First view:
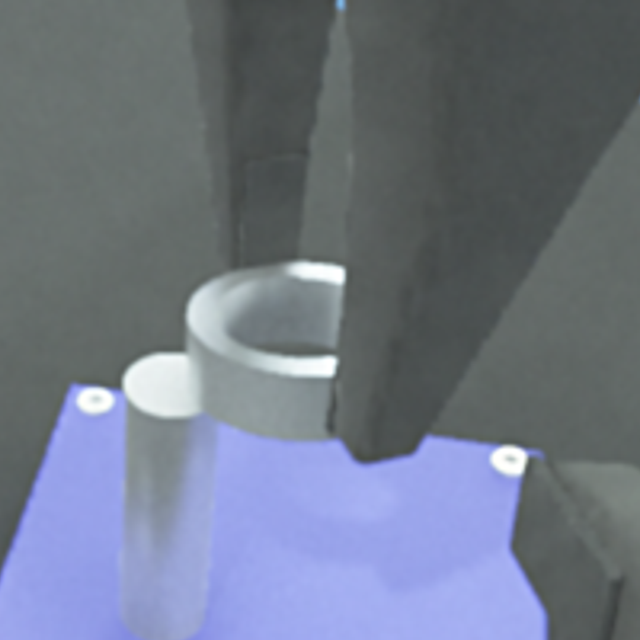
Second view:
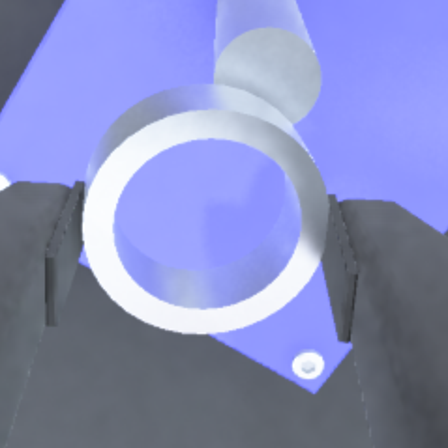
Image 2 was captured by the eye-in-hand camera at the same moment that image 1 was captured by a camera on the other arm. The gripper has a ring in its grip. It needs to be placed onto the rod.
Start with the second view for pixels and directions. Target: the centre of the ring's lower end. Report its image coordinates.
[199, 192]
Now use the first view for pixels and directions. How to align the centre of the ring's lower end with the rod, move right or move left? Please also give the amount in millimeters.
15.6 mm left
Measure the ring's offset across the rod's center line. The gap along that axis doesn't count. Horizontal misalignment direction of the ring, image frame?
right
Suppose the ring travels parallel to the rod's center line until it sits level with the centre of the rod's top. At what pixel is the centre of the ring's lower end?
[293, 400]
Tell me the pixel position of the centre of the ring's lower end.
[296, 383]
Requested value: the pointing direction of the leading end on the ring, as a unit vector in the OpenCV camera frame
[0.03, 0.84, 0.55]
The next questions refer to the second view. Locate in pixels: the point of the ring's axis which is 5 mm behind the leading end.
[203, 209]
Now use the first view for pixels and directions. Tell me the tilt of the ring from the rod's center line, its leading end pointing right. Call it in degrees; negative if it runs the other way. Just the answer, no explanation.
2
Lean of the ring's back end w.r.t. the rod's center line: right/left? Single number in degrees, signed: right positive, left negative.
-2
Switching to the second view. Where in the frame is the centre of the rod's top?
[267, 80]
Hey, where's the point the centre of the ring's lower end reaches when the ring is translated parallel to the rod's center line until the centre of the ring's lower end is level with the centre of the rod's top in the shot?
[199, 184]
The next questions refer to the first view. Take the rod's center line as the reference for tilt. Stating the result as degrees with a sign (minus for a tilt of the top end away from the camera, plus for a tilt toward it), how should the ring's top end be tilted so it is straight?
+7°
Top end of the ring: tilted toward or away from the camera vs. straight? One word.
away
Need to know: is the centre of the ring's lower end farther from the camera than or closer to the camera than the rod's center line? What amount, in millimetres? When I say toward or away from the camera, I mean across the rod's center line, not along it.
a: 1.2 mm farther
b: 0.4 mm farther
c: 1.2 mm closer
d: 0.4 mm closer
c
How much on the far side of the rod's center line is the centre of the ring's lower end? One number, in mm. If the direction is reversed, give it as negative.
-1.2
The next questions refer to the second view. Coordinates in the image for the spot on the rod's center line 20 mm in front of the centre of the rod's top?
[275, 133]
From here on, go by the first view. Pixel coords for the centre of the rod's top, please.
[173, 384]
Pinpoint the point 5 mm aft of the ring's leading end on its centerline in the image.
[298, 349]
